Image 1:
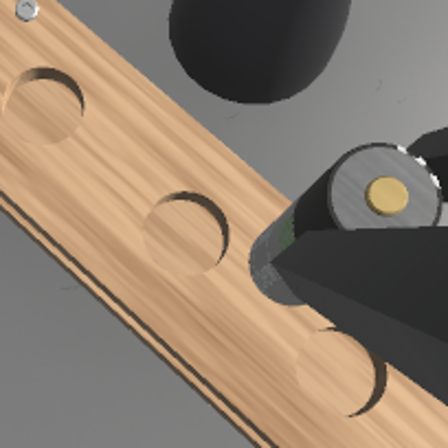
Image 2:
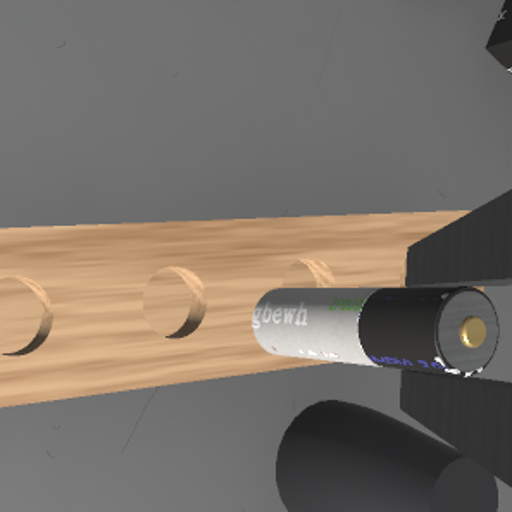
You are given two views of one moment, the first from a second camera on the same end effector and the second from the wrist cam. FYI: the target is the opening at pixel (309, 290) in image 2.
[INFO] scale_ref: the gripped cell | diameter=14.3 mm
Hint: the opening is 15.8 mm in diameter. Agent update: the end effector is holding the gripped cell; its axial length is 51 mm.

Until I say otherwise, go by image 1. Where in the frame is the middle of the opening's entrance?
(186, 233)
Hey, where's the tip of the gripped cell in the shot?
(290, 264)
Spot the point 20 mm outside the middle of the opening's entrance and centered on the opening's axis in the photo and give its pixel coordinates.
(202, 209)
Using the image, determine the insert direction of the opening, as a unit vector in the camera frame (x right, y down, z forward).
[0.06, 0.25, 0.97]
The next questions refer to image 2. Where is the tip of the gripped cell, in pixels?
(279, 321)
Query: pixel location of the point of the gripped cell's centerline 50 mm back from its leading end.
(469, 331)
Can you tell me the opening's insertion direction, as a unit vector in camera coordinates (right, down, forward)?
[-0.43, -0.01, 0.90]
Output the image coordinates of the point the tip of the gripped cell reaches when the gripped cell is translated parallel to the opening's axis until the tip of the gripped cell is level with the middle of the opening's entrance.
(250, 319)
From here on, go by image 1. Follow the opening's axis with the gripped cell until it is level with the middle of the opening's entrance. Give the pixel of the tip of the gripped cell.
(276, 274)
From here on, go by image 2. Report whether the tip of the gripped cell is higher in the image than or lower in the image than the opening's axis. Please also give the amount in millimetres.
Lower, 7.0 mm
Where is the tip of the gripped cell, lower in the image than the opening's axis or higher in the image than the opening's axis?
Lower
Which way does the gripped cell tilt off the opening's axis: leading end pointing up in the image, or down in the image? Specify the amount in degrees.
0 degrees
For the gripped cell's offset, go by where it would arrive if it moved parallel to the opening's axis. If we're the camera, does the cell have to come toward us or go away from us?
away from us
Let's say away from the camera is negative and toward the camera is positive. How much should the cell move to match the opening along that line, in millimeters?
-16.2 mm
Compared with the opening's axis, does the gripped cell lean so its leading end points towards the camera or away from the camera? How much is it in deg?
0 degrees
